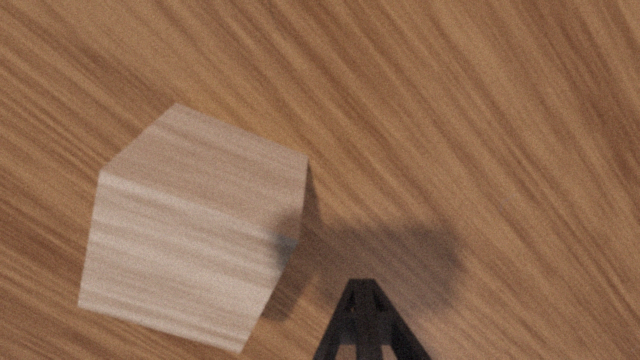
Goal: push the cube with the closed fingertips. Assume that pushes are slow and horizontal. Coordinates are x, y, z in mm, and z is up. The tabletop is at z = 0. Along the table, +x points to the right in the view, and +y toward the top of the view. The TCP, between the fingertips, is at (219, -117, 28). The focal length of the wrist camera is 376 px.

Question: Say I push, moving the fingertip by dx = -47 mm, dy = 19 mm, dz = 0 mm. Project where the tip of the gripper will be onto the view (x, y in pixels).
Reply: (202, 236)

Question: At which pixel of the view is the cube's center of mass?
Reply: (206, 222)

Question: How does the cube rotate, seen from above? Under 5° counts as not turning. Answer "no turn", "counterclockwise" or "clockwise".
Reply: no turn
